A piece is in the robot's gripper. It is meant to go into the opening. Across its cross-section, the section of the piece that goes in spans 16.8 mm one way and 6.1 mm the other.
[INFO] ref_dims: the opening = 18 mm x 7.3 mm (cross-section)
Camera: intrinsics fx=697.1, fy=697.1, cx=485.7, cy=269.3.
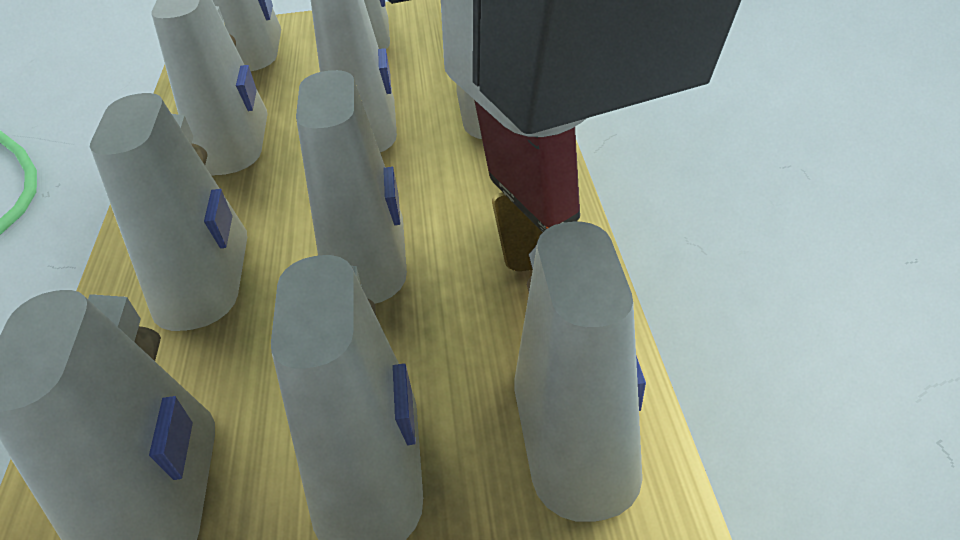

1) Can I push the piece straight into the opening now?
Not yet. Swing the piece's top 5° right and 7° farther from the camera, pivoting on its leading end. Roll it 25° clockwise, as seen from its top. Shift the piece 1.6 mm left. Then push it straight in.
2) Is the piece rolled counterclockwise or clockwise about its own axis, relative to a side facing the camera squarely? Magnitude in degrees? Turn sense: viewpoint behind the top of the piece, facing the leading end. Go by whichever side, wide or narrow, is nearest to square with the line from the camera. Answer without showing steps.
Counterclockwise, 30°
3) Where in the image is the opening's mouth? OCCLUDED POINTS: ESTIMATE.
(523, 227)
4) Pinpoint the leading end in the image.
(533, 198)
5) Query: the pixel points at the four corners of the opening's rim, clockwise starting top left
(492, 195), (536, 189), (558, 264), (509, 270)
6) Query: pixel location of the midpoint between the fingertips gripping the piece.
(515, 21)
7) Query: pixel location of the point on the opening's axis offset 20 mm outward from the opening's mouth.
(520, 119)
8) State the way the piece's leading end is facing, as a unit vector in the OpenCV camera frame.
[0.14, 0.61, 0.78]
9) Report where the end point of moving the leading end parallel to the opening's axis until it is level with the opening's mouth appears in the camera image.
(534, 228)
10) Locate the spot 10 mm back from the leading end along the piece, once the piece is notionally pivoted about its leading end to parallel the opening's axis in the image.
(532, 143)
